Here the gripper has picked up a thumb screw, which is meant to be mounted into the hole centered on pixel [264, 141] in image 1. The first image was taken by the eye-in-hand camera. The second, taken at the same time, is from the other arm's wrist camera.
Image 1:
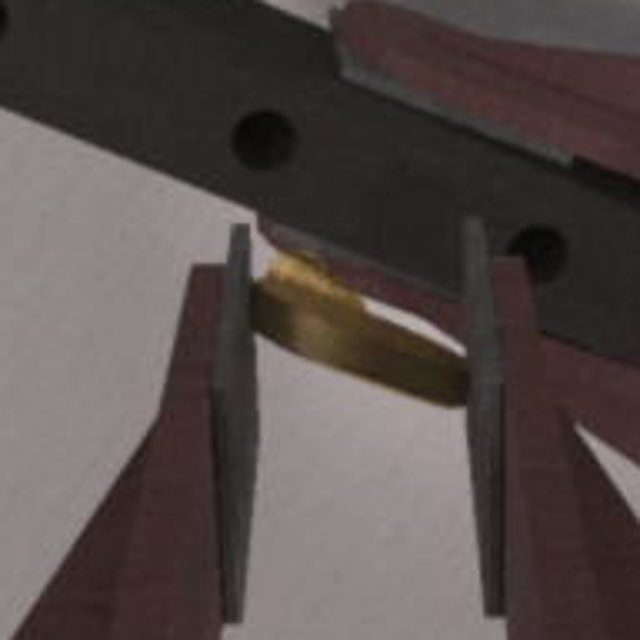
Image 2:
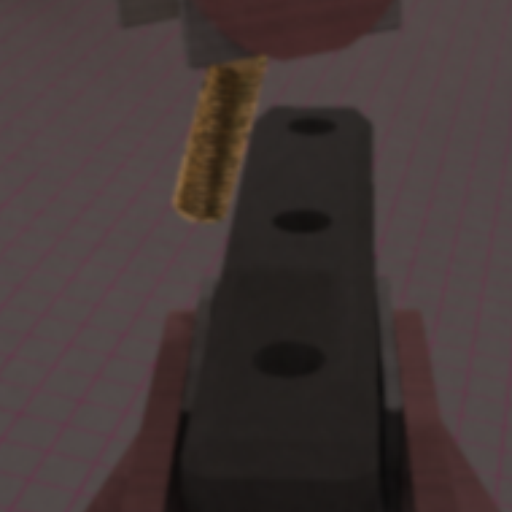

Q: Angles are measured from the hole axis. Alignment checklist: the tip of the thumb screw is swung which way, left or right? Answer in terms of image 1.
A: left
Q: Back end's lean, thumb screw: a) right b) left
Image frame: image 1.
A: a
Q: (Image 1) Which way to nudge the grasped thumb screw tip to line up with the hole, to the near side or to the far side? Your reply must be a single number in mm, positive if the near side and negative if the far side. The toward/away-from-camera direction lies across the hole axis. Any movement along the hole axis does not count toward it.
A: 11.0
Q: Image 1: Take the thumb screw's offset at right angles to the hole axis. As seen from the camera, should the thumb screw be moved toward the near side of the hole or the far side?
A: near
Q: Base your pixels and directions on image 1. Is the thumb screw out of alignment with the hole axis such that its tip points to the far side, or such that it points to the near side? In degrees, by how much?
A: far side, 10.7°
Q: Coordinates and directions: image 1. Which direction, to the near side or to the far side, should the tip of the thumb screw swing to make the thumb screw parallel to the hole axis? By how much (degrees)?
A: near side, 10.7°
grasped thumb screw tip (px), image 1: (293,276)
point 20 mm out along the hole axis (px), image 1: (268,234)
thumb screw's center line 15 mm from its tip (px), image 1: (336,320)
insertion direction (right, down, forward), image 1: [-0.08, -0.26, 0.96]
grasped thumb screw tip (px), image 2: (199,209)
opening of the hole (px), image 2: (302,221)
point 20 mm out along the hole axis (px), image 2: (302,13)
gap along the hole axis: 3.8 mm
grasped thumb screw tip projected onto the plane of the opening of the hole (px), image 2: (200,249)
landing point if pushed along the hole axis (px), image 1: (291,257)
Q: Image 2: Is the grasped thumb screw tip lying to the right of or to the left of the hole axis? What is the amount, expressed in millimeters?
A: left, 9.4 mm
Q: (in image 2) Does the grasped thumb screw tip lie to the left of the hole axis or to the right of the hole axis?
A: left
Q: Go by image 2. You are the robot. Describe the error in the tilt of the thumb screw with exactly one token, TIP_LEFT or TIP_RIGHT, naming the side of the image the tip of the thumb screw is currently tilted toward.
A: TIP_LEFT
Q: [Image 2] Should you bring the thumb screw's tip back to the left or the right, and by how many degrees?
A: The right, 14.4°
